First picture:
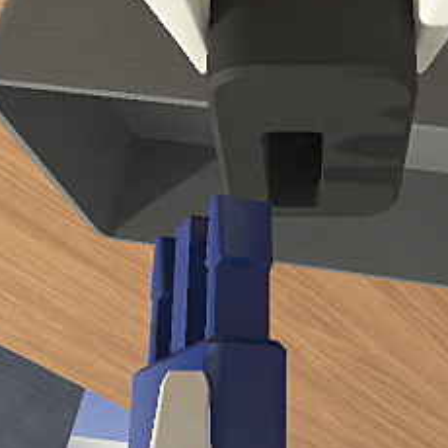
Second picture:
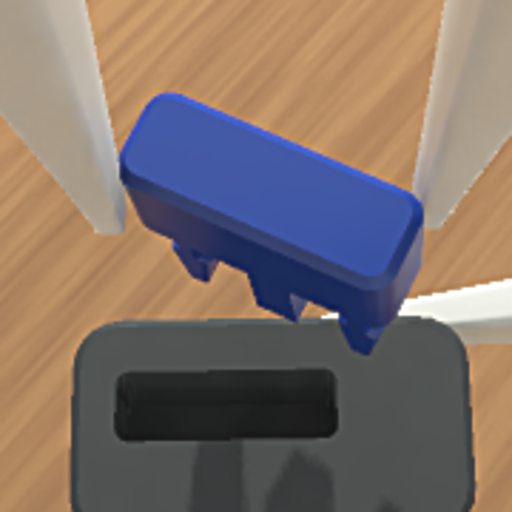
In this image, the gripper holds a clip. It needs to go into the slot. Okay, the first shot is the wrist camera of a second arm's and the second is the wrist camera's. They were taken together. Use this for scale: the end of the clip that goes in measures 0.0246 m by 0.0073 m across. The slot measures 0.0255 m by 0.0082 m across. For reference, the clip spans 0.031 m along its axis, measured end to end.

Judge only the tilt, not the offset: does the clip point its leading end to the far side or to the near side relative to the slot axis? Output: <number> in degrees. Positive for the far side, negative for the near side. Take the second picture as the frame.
0.0
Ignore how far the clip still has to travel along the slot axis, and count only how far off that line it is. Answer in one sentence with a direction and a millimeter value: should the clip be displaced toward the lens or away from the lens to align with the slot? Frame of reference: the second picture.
It should be displaced 10 mm toward the lens.
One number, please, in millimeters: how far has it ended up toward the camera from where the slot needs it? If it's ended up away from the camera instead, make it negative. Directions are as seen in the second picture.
-10 mm
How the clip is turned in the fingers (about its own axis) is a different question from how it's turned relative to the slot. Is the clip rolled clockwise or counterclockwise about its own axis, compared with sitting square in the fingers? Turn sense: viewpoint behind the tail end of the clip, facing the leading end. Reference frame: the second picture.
clockwise
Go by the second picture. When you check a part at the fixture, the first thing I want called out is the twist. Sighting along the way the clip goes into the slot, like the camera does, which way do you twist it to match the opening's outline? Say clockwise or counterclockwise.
counterclockwise
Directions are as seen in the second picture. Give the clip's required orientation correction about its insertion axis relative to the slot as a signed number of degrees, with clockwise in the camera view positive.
-27.3°
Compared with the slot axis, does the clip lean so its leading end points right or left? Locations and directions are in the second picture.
right
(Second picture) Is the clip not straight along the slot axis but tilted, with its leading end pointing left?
no
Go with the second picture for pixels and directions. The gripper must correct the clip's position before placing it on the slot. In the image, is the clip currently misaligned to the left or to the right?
To the right
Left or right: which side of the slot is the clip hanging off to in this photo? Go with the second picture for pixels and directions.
right
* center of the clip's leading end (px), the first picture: [210, 222]
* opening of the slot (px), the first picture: [294, 172]
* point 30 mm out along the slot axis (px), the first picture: [292, 389]
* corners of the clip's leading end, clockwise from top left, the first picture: [154, 240], [217, 194], [272, 202], [204, 246]
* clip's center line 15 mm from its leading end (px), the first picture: [205, 340]
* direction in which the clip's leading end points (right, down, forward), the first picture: [0.00, -0.91, 0.42]
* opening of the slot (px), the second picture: [226, 404]
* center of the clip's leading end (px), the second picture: [291, 287]
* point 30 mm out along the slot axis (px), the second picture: [216, 332]
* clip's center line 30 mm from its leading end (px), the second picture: [268, 189]
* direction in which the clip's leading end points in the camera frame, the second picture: [0.08, 0.32, 0.94]
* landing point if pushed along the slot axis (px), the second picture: [291, 314]
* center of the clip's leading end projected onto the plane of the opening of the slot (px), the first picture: [213, 148]
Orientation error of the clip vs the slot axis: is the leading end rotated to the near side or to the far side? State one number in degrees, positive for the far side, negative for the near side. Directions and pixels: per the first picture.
-4.6
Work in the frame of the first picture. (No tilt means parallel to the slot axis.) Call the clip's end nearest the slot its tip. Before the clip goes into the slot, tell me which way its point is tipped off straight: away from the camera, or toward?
Toward
